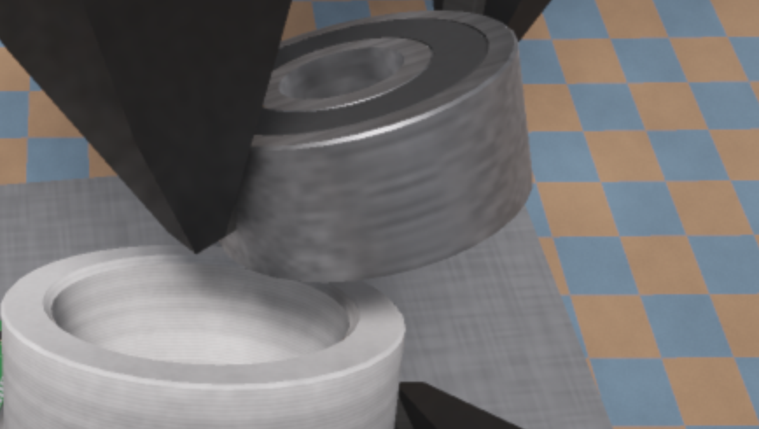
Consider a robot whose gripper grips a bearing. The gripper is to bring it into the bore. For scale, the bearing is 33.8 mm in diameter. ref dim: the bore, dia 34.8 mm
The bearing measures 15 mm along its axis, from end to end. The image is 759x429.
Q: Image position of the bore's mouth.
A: (197, 300)

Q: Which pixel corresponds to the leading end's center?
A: (365, 197)

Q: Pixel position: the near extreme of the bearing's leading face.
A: (384, 276)

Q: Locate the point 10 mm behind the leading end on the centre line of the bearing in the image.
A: (349, 116)

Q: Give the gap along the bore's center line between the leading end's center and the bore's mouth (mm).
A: 13.1 mm

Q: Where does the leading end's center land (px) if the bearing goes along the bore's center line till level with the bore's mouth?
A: (354, 307)

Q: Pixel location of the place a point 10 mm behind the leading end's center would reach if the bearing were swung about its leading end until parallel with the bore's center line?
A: (374, 108)

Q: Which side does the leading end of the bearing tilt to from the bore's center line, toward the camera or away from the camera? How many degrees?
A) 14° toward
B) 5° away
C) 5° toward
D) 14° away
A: D

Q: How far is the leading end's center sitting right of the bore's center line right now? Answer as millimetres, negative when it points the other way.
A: 18.0

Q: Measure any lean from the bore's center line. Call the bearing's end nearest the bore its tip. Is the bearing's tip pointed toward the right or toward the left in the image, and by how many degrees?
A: Toward the right, 16°

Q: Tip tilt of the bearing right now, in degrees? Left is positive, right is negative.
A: -16°
